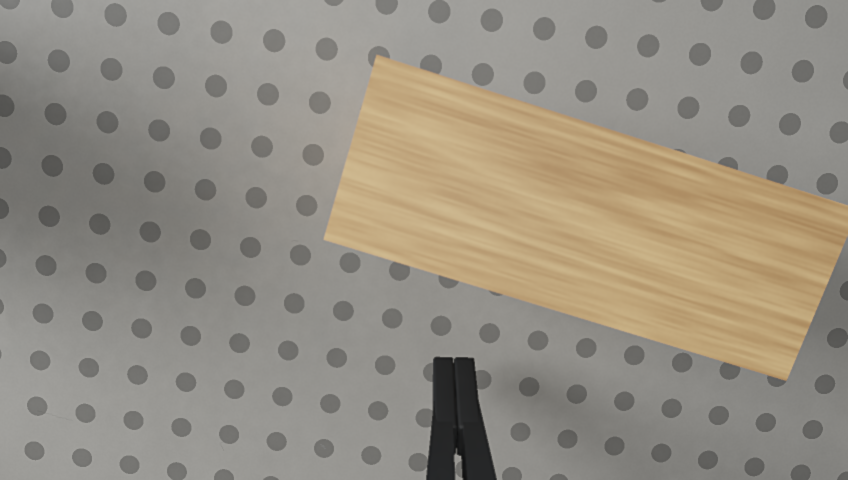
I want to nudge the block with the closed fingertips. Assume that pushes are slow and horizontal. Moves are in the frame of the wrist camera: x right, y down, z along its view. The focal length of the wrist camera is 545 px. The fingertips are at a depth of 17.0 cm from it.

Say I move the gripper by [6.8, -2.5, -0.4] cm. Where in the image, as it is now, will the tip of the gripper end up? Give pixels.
[674, 293]

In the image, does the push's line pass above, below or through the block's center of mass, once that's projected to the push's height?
Below it

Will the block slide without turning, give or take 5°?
No.
